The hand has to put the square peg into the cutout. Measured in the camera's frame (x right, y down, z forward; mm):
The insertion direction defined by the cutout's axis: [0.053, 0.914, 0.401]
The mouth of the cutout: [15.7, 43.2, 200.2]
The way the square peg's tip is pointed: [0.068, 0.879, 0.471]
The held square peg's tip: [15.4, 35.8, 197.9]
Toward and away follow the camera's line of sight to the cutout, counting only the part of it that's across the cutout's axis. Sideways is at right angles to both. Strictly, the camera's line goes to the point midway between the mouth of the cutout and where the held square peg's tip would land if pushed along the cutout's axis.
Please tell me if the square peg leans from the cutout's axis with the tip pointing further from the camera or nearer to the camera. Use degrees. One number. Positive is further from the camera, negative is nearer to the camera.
5
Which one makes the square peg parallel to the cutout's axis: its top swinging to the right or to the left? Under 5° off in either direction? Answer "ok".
ok
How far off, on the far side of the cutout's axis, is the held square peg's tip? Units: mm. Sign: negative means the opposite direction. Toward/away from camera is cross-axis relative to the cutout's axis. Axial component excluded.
0.8
